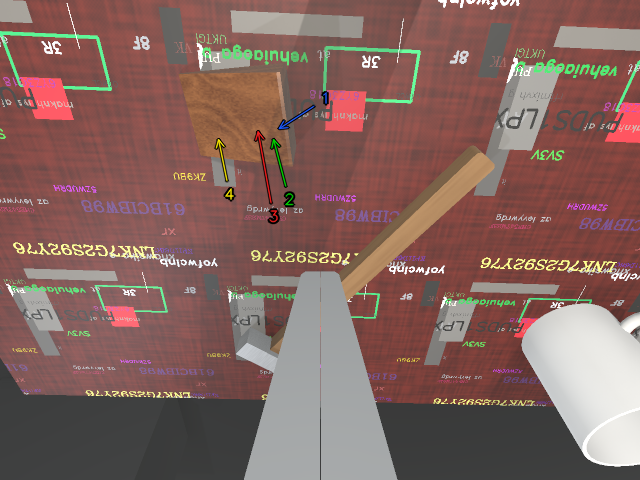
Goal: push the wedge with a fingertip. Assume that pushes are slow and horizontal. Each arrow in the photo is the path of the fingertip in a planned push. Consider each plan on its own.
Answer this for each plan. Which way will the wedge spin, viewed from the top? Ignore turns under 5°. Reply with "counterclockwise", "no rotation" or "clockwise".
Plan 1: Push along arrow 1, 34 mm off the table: clockwise
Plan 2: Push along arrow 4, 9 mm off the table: clockwise
